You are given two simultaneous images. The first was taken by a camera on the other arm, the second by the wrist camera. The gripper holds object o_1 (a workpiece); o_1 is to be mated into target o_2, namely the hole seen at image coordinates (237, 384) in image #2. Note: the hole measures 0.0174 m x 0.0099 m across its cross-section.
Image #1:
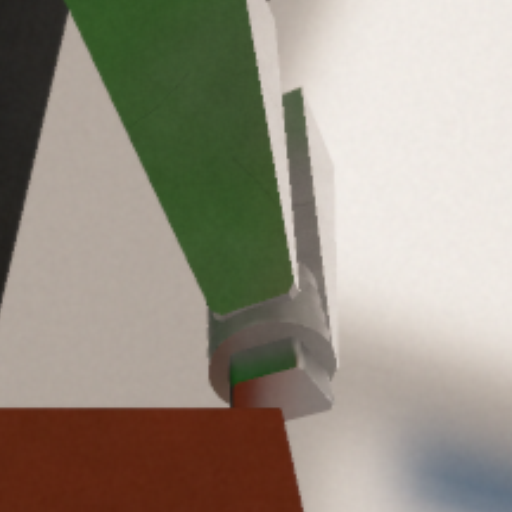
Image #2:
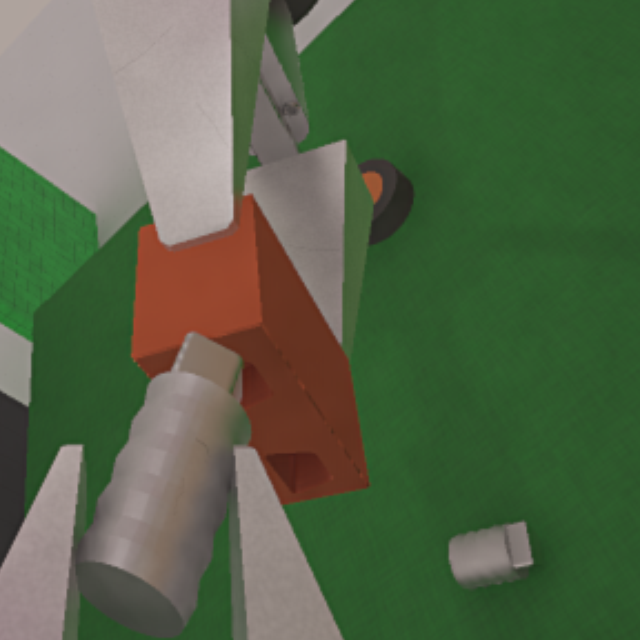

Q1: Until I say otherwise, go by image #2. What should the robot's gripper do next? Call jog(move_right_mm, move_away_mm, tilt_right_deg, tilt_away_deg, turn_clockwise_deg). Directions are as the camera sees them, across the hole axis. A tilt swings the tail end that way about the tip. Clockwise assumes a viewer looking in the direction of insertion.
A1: jog(3.7, 16.5, 20, 0, -23)
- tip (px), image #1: (275, 398)
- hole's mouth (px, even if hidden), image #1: (173, 448)
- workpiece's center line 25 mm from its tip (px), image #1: (264, 317)
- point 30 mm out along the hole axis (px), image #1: (159, 300)
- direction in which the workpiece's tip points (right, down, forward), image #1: [-0.13, 0.32, -0.94]
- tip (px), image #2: (215, 368)
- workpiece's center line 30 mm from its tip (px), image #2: (145, 552)
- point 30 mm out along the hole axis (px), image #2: (246, 563)
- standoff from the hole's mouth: 7.1 mm
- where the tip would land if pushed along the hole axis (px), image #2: (214, 330)
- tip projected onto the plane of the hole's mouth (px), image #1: (283, 438)
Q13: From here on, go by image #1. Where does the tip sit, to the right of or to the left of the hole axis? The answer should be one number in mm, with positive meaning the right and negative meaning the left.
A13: 16.9
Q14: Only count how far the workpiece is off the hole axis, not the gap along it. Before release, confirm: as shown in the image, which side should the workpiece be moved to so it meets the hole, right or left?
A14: Left
